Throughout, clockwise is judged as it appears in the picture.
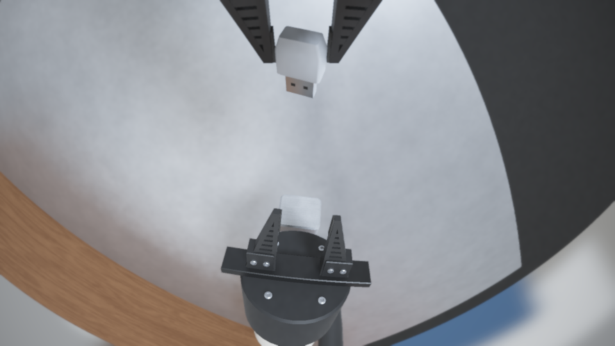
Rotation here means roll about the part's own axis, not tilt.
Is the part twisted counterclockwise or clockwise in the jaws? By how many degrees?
clockwise, 19 degrees
